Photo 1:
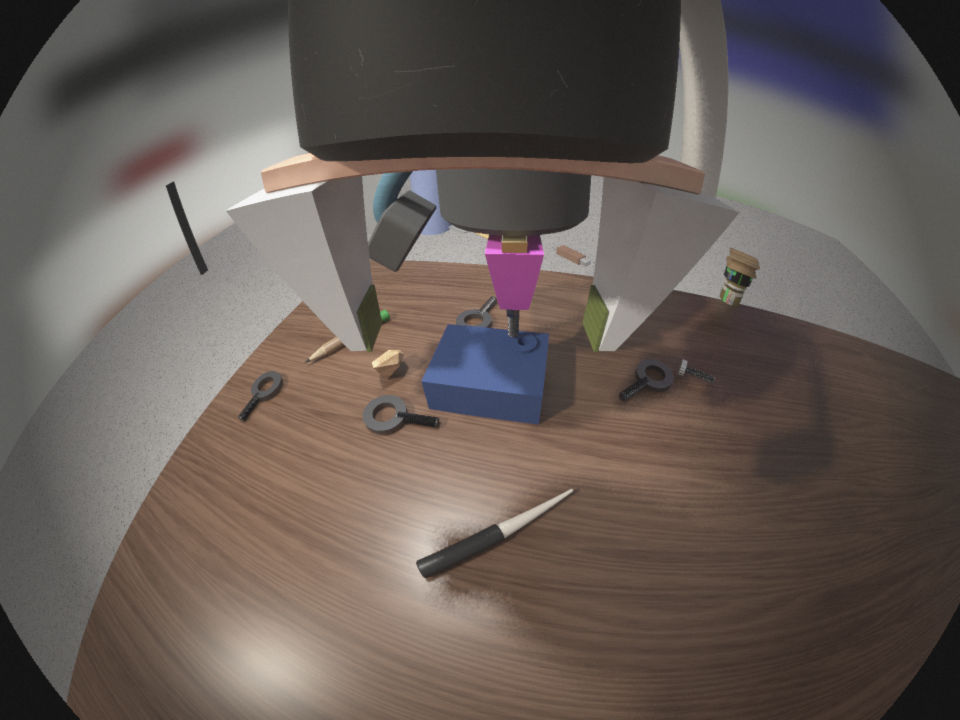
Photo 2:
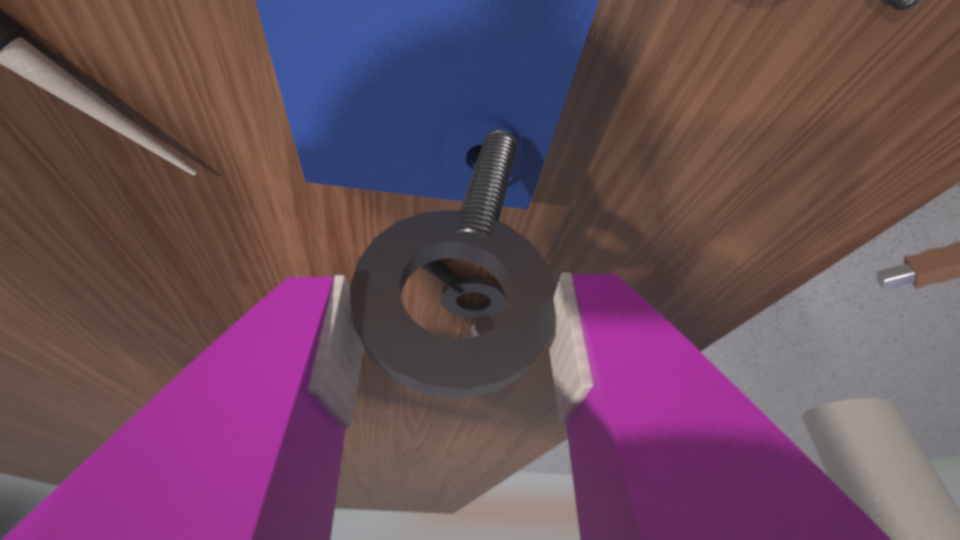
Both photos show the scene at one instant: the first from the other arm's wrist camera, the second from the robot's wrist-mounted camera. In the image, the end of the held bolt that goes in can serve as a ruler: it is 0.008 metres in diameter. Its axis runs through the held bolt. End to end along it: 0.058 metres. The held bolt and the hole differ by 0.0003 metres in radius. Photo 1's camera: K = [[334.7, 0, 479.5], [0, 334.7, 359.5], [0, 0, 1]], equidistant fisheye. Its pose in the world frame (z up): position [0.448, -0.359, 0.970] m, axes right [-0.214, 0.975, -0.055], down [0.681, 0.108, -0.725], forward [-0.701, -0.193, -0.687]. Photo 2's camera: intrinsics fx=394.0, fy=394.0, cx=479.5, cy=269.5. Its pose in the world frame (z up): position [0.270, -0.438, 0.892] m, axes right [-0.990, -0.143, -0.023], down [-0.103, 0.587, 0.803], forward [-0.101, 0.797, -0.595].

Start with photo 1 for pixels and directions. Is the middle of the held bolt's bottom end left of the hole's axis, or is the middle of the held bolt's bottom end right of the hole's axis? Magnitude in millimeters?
7 mm left

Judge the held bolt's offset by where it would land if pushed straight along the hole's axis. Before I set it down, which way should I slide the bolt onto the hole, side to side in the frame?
Right

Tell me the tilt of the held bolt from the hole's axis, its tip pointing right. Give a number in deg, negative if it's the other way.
0

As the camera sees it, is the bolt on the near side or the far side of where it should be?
the far side

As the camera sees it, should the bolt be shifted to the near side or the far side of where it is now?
the near side

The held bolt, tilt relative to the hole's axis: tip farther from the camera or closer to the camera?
farther

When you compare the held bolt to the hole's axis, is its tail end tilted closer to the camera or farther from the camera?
closer
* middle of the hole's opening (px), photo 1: x=523, y=341
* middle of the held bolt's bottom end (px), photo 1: x=513, y=333
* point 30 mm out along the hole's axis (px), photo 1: x=524, y=307
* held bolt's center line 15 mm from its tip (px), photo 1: x=513, y=319
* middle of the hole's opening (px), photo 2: x=482, y=158
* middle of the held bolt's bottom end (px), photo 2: x=500, y=144
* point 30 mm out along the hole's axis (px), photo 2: x=479, y=252
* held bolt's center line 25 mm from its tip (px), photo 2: x=477, y=223
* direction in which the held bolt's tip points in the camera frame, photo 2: [0.21, -0.79, 0.58]
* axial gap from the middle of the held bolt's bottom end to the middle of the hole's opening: 4 mm
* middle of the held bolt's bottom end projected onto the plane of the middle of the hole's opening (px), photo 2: x=500, y=133
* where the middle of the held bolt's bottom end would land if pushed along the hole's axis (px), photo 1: x=513, y=337
